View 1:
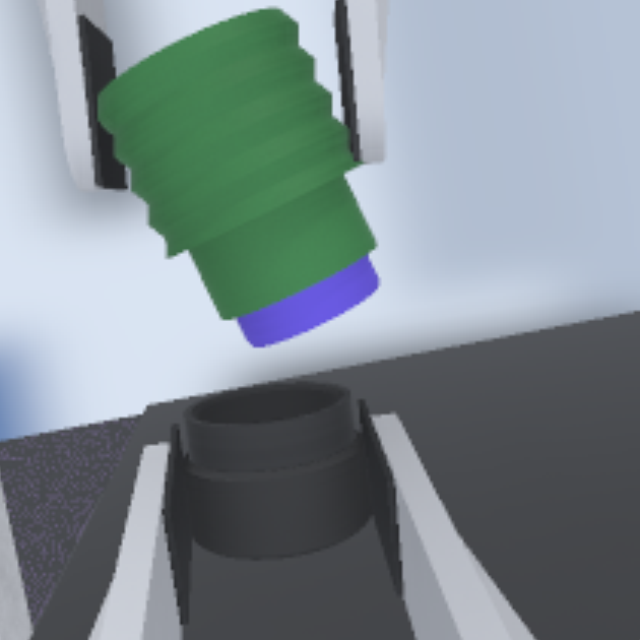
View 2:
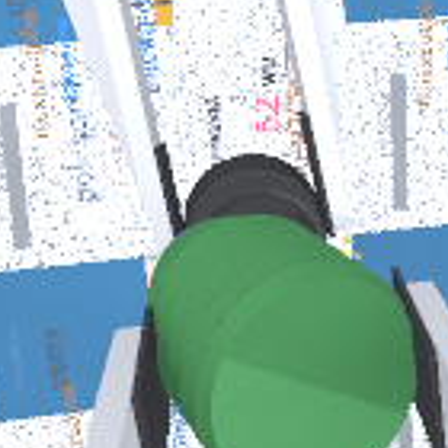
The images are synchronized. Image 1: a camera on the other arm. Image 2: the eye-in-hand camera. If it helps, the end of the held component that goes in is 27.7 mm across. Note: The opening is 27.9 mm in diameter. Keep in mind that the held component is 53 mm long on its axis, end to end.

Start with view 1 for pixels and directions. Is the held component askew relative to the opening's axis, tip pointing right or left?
right
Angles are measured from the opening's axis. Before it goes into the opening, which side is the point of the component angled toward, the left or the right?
It's angled toward the right.
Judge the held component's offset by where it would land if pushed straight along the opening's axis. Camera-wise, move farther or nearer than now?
Farther
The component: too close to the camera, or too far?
Too close
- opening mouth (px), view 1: (267, 402)
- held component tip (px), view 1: (315, 315)
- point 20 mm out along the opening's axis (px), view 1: (254, 300)
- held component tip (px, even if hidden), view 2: (210, 279)
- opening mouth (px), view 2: (258, 253)
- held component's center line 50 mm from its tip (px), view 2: (311, 379)
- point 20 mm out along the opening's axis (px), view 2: (265, 290)
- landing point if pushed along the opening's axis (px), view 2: (209, 250)
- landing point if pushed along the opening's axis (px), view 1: (325, 398)
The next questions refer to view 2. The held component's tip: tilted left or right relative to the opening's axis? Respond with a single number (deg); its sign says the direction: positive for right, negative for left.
-19
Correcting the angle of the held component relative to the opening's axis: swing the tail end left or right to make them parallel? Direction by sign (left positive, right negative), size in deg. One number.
19
